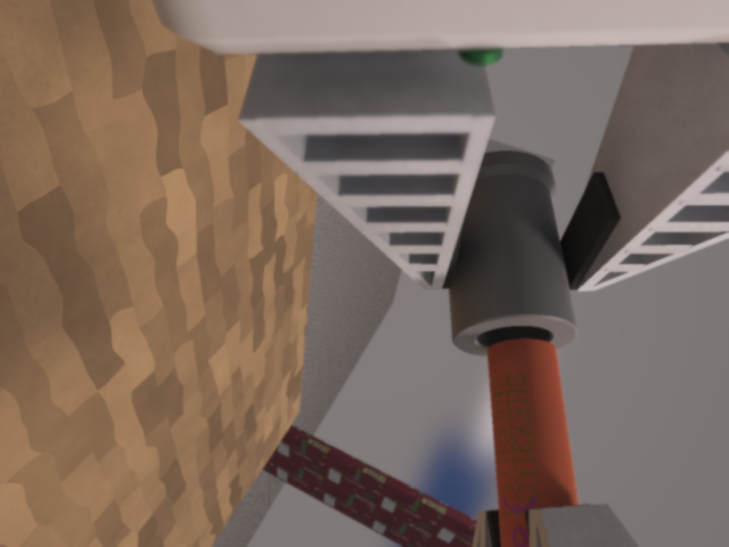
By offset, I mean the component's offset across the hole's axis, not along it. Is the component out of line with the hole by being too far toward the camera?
No

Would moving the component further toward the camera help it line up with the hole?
Yes

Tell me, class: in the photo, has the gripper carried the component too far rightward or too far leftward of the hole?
It has carried it too far rightward.
